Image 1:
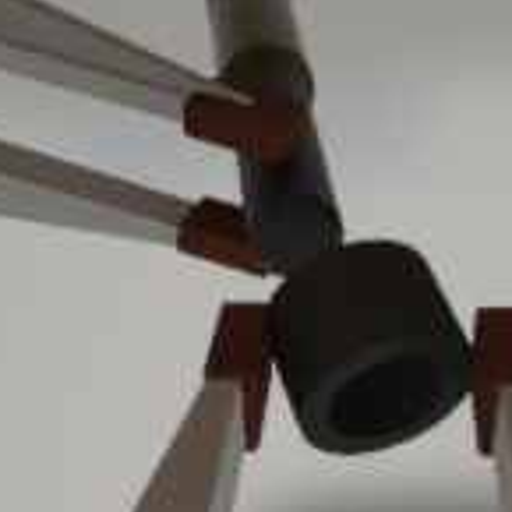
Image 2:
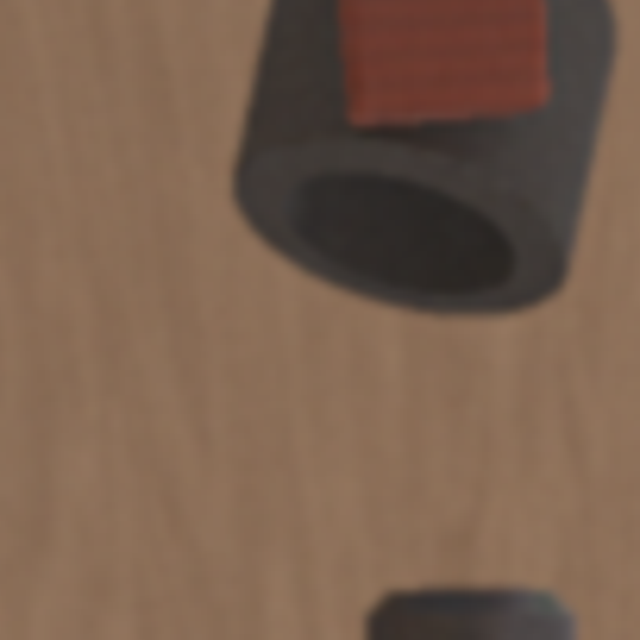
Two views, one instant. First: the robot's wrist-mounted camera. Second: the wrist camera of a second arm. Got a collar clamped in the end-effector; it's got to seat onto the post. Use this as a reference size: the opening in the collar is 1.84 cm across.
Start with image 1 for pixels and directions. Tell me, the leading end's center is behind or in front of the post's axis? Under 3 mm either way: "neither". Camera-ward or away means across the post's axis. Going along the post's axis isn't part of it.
In front
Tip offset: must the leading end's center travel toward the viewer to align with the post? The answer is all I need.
No
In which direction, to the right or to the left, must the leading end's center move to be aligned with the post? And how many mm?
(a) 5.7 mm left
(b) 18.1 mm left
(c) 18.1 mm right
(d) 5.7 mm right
a
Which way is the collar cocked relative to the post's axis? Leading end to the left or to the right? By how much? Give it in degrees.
Left, 9°
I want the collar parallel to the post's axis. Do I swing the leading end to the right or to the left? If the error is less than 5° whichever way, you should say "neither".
Right
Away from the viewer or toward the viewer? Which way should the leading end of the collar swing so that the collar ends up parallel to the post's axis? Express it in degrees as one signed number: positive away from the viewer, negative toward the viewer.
16
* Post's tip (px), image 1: (297, 243)
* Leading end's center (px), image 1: (347, 305)
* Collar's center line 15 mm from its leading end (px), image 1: (382, 382)
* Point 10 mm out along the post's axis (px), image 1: (303, 275)
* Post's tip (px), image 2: (470, 589)
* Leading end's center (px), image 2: (400, 237)
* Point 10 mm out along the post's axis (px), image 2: (470, 455)
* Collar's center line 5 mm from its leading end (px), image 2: (414, 174)
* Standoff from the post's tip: 26.2 mm
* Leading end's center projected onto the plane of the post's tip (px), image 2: (403, 590)
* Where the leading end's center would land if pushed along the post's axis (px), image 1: (325, 217)
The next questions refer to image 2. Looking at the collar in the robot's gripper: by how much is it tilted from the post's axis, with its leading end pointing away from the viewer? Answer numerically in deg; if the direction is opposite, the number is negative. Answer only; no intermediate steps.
-14
